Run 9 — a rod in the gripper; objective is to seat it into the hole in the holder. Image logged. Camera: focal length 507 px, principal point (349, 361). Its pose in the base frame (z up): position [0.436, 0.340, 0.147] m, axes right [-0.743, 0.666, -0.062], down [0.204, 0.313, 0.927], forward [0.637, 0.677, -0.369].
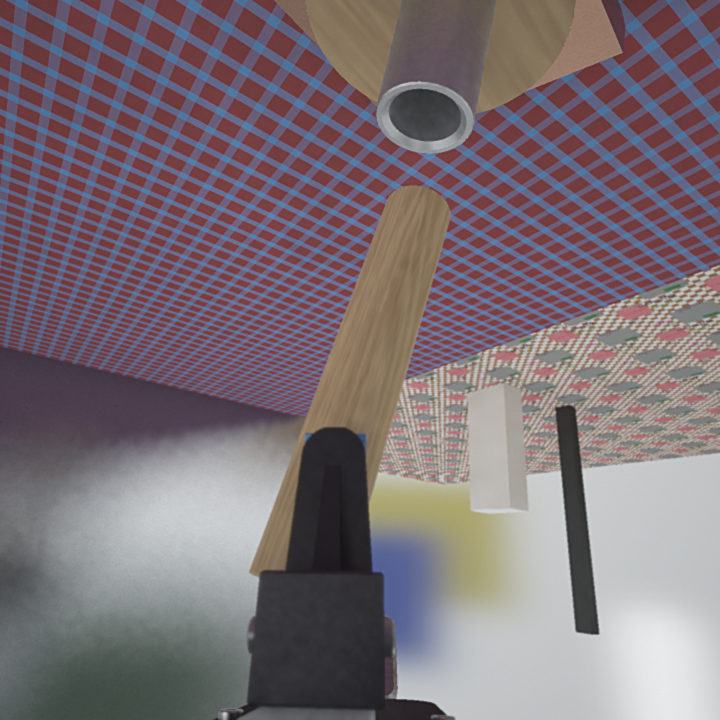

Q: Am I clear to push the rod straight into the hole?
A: No. Swing the rod's back end 5° right and 14° away from the camera, pivoting on its tip. Move the rod 3.9 mm left. Then slide it straight in.

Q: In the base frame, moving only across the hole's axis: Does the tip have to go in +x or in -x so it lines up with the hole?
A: +x

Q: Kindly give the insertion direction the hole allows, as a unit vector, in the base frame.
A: [-0.21, 0.00, -0.98]

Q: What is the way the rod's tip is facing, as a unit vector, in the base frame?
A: [-0.10, 0.24, -0.97]
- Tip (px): (417, 212)
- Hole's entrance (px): (423, 121)
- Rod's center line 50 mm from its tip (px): (370, 356)
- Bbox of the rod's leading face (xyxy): [386, 185, 450, 235]
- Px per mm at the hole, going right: 3.3
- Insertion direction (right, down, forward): [0.21, -0.95, 0.23]
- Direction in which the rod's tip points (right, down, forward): [0.29, -0.84, 0.46]
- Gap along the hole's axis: 30.4 mm
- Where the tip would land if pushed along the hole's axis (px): (436, 123)
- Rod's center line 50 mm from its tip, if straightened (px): (383, 377)
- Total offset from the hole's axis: 3.9 mm
